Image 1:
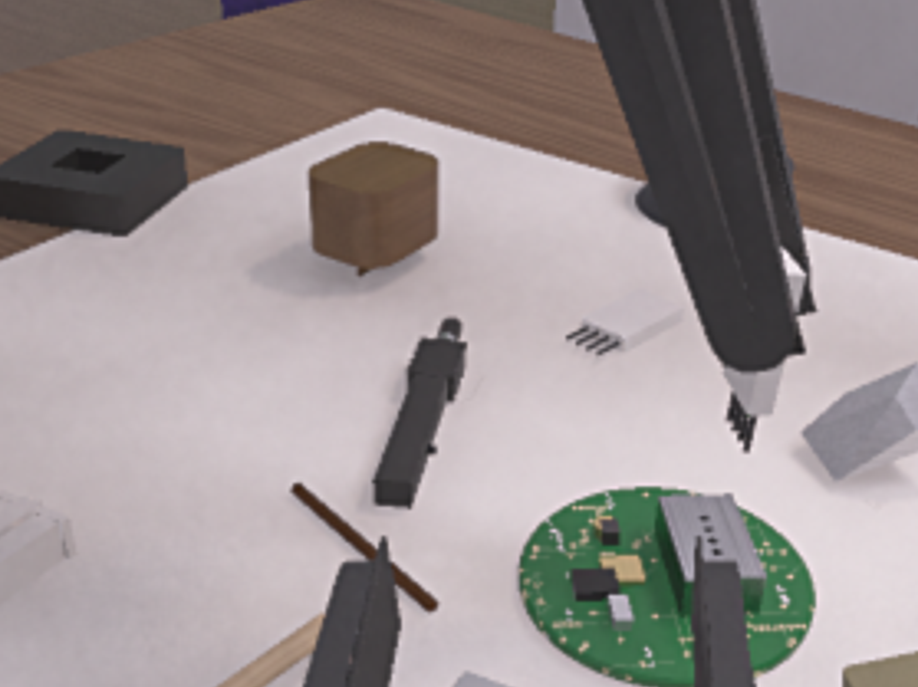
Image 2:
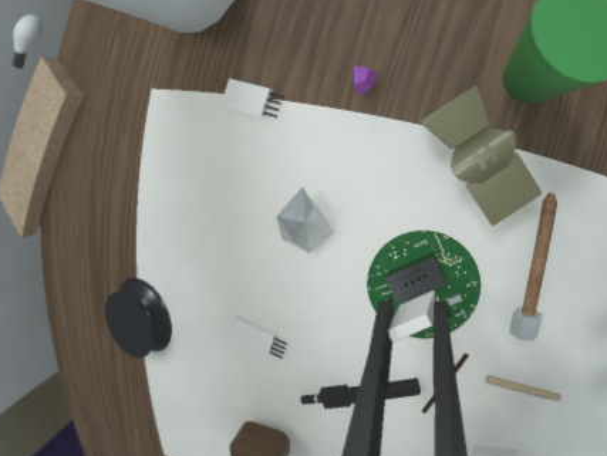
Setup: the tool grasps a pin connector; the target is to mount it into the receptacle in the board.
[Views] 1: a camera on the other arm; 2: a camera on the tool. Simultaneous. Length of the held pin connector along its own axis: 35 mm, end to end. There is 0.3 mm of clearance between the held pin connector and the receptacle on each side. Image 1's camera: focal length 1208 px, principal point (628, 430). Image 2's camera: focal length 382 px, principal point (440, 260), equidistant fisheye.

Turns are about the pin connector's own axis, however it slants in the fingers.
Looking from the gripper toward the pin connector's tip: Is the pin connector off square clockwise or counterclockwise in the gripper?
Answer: Counterclockwise
